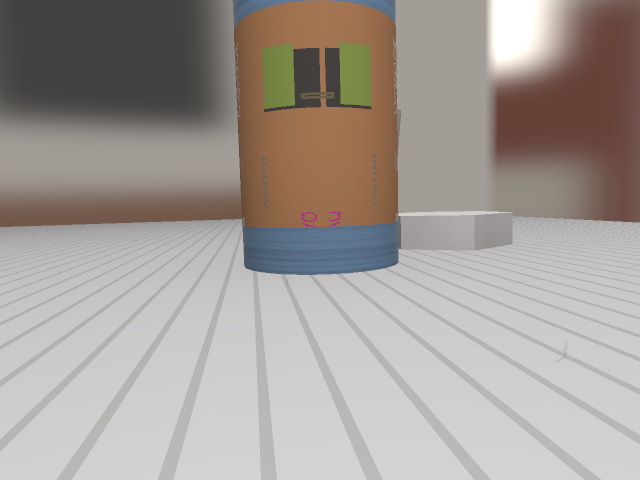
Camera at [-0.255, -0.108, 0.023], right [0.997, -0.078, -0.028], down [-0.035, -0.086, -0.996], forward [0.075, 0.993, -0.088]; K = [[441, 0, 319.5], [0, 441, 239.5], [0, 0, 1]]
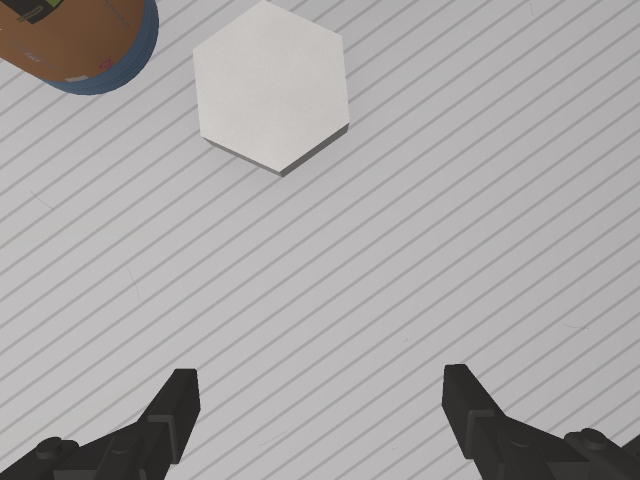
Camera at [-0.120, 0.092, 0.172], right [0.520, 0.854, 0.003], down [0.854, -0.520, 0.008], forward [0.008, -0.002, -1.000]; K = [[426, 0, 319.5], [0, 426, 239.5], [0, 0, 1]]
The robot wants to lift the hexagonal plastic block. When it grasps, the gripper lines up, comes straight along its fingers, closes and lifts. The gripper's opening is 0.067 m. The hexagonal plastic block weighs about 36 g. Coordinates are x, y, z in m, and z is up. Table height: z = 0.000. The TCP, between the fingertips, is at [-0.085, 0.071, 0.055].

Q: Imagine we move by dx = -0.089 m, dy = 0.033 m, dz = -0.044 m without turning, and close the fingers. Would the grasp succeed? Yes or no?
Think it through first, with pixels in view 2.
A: Open fingertips: [184, 100] and [362, 97]
Their height above the table: 0.011 m
Way in: clear.
The fingers overlap it by 0.006 m from their tips.
Width at the pads: 0.055 m
Once gripped, the pads press on it about 5° from head-on.
Weight: about 36 g
Center of mass: [273, 92]
The pads can hold that.
Answer: Yes

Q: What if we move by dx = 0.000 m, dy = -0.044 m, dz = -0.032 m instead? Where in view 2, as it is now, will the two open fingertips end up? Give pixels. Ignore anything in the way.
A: [118, 421] and [309, 418]

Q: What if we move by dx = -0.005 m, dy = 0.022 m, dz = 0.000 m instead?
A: [257, 332] and [501, 328]

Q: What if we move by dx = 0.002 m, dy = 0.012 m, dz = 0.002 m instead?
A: [239, 374] and [487, 370]

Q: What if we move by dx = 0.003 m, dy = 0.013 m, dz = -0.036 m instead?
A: [261, 342] and [447, 339]
